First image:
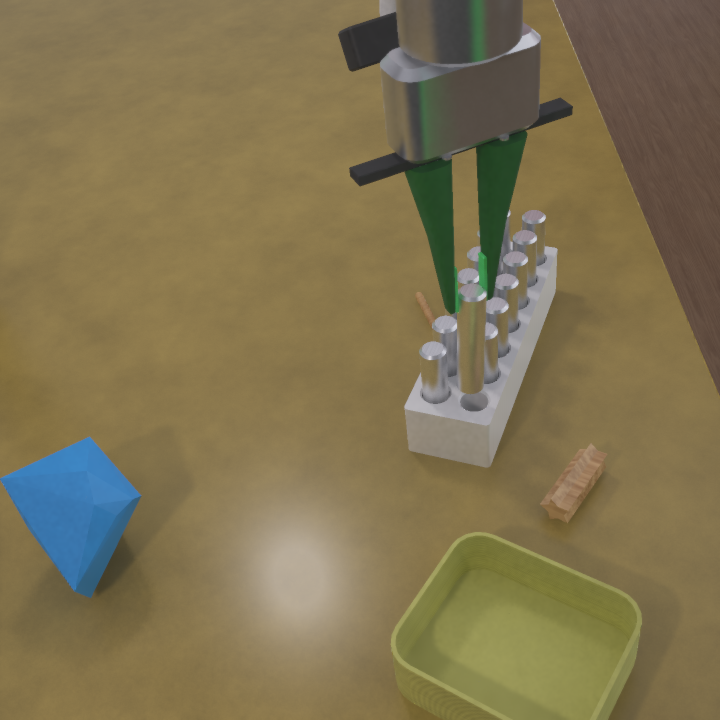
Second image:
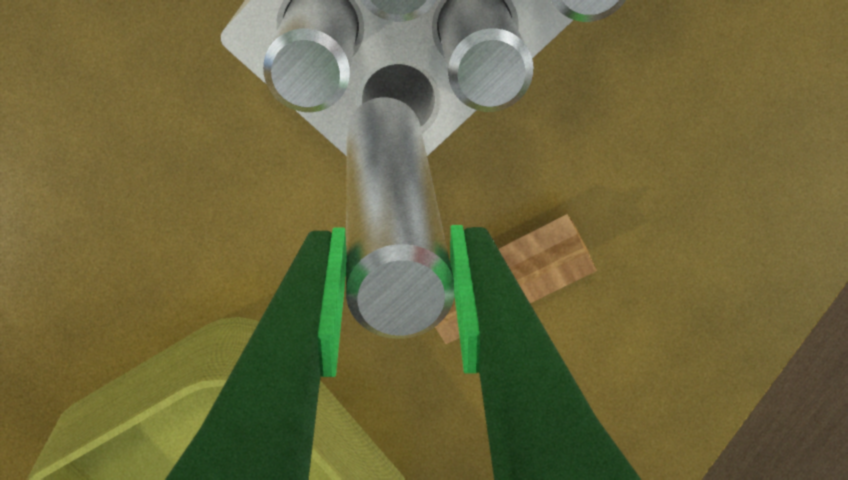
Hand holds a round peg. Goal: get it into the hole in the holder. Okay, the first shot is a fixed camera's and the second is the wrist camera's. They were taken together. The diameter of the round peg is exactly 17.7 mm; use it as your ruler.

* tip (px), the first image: (470, 386)
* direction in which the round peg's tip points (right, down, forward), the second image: [-0.08, -0.45, 0.89]
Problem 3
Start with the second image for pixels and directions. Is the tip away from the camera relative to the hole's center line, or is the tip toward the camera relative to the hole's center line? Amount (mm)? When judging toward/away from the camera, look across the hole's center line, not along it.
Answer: 2.1 mm away
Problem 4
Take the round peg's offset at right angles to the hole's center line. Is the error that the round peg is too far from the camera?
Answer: Yes
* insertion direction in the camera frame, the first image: [0.10, 0.73, 0.67]
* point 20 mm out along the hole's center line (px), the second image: (398, 128)
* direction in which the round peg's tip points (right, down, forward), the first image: [0.06, 0.75, 0.66]
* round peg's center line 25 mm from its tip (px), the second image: (387, 170)
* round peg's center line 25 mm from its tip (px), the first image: (470, 357)
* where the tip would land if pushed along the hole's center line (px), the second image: (384, 109)
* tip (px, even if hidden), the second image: (383, 130)
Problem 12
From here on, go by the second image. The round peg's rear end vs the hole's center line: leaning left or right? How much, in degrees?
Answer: 3° right
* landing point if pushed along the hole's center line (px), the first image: (470, 403)
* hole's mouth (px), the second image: (398, 101)
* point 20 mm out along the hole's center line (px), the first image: (473, 378)
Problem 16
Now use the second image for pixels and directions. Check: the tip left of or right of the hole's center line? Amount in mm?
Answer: 3.6 mm left
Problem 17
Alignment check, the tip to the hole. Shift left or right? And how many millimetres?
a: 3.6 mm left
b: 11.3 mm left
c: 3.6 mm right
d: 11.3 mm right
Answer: c
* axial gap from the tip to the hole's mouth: 15.8 mm
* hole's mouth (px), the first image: (474, 400)
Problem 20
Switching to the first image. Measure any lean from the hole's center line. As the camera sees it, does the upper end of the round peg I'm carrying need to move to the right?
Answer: No
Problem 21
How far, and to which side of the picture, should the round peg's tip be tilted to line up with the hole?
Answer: 2° to the right
